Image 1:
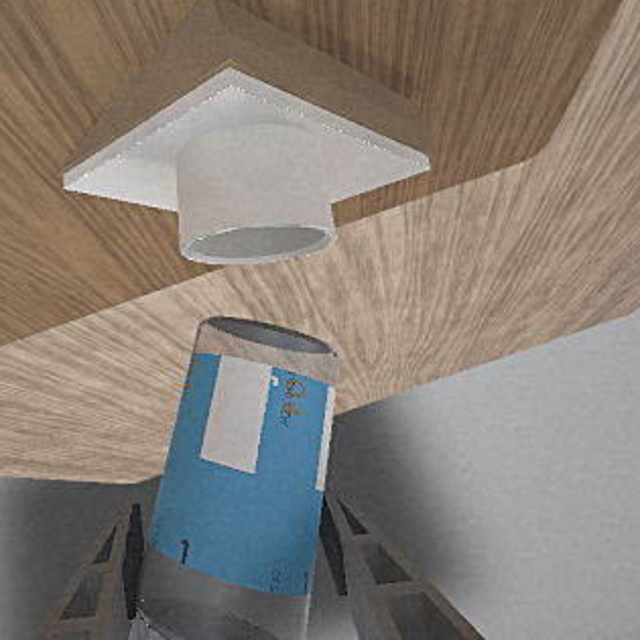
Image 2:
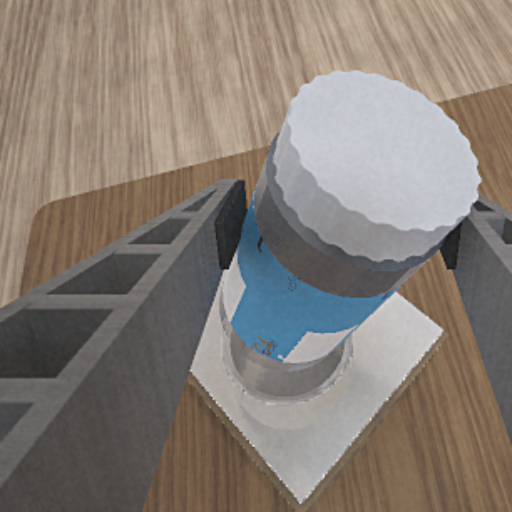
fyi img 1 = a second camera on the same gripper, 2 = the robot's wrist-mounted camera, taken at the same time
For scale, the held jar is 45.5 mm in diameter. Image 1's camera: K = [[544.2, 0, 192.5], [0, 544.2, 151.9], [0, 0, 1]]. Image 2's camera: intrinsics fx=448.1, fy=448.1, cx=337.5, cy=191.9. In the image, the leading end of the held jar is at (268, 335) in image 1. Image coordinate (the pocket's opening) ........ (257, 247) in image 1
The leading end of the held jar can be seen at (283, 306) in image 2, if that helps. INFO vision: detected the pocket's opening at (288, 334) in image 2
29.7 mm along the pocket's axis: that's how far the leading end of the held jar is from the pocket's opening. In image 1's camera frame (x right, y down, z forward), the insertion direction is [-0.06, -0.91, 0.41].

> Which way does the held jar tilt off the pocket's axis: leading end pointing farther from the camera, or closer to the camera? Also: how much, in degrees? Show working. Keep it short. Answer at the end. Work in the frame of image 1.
If it were straight, the held jar would be seen about 85° from end-on
It's seen about 81° from end-on
Its tail end leans 85 - 81 = 4° closer to the camera, so its leading end points farther from the camera
=> 4° farther
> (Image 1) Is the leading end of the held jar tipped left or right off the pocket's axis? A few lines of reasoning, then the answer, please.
Leading end at (268, 335)
50 mm back along its center line: (236, 514)
If it were straight, that would be at (288, 519)
The difference has a component of 51.6 px left
At about 3.52 px/mm, that's 51.6 / 3.52 = 14.7 mm
Its tail end leans asin(14.7 / 50) = 17° that way, so its leading end points right
=> Right
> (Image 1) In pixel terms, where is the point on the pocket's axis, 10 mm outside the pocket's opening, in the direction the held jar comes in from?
(260, 276)
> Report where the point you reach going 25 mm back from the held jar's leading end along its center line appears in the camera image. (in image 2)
(303, 275)
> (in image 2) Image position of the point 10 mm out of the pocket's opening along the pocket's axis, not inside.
(287, 324)
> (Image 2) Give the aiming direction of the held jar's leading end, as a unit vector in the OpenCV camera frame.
[-0.34, 0.58, 0.75]
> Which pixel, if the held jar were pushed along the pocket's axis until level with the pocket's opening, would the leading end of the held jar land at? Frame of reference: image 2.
(287, 340)
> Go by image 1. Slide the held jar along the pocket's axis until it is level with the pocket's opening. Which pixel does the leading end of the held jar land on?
(257, 245)
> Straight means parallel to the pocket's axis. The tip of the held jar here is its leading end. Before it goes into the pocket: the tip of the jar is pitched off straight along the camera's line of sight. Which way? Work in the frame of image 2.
Away from the lens
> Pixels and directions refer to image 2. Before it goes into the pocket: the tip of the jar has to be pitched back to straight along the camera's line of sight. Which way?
Toward the lens
